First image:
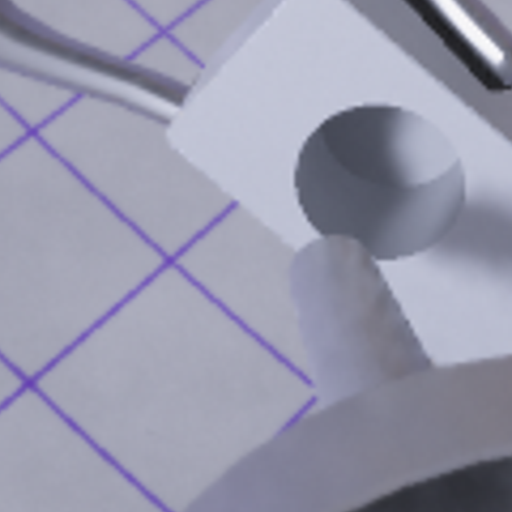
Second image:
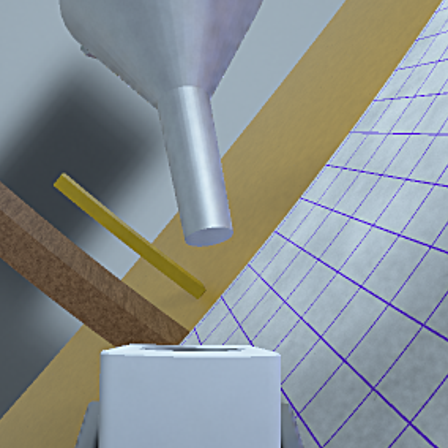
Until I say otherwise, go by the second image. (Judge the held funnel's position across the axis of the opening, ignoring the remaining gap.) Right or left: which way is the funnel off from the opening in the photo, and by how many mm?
Right, 3.2 mm

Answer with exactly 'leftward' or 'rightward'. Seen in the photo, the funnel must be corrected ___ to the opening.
leftward

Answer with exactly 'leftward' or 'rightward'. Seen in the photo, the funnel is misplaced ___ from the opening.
rightward

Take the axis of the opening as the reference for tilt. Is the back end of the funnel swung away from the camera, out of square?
Yes

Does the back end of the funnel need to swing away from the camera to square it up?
No

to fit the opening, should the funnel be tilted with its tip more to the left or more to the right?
left

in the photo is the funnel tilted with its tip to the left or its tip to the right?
right

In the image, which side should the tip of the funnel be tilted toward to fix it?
Left

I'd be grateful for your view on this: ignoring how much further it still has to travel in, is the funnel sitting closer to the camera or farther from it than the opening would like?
closer

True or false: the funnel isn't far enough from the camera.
True

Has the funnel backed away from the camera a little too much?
No
